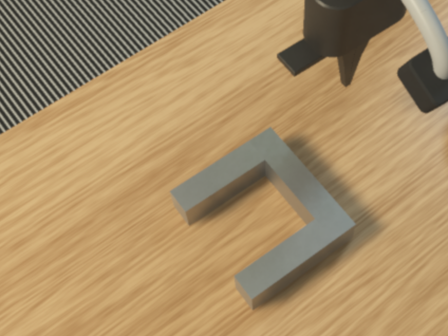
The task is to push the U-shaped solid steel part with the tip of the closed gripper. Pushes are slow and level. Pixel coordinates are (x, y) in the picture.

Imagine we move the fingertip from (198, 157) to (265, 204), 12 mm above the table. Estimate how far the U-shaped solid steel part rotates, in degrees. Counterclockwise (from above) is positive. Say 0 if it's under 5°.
0
